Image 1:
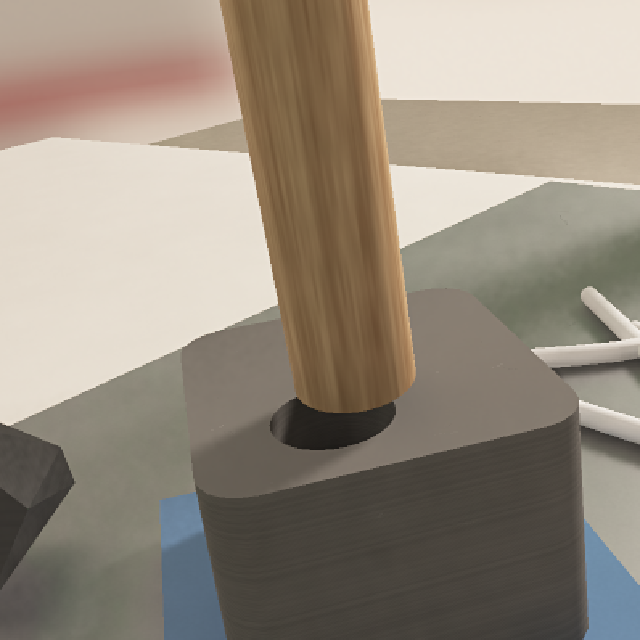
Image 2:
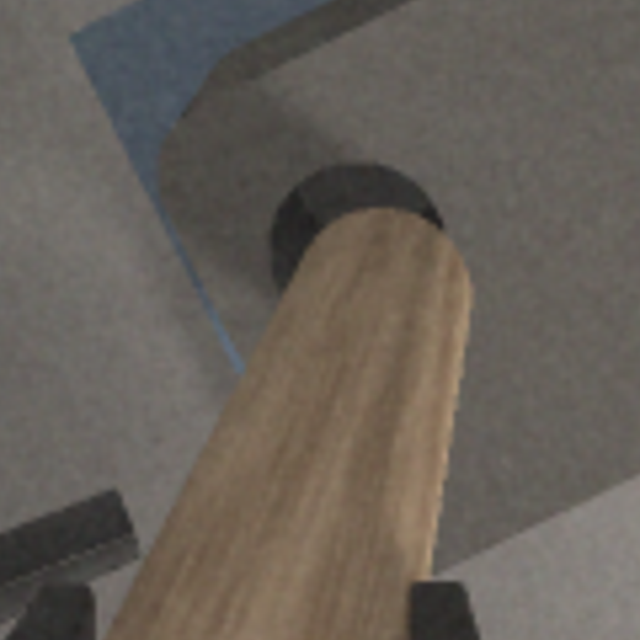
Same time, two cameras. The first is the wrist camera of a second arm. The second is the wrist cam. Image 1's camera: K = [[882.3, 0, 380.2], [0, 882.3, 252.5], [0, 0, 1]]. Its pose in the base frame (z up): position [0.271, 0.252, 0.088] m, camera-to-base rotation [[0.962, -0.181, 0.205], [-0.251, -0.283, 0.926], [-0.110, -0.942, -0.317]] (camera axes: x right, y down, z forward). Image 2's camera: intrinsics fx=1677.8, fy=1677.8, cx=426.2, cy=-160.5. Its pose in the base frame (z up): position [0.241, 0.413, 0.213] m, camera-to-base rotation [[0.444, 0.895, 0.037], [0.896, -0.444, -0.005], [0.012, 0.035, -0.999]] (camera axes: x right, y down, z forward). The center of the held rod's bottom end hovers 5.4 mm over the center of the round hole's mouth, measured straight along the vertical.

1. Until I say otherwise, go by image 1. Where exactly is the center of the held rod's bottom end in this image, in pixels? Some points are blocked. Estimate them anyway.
(355, 378)

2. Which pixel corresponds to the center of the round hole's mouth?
(332, 415)

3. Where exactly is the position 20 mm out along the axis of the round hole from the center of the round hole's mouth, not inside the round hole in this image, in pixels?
(317, 305)

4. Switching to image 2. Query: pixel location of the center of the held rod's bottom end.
(383, 295)

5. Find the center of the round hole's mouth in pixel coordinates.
(357, 250)

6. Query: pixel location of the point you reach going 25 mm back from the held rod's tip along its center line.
(358, 371)

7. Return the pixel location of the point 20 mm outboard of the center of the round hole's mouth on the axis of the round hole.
(352, 302)

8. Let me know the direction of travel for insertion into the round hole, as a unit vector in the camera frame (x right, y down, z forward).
[-0.01, -0.03, 1.00]

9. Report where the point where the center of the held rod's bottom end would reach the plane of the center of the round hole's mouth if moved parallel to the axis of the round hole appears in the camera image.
(383, 281)

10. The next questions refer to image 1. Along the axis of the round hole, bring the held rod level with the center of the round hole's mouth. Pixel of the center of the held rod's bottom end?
(359, 406)

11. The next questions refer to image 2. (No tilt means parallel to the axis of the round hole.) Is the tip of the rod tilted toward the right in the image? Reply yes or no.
yes

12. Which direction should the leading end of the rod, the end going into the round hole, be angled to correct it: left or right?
left

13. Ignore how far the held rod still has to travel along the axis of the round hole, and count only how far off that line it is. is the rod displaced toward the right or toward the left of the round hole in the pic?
toward the right
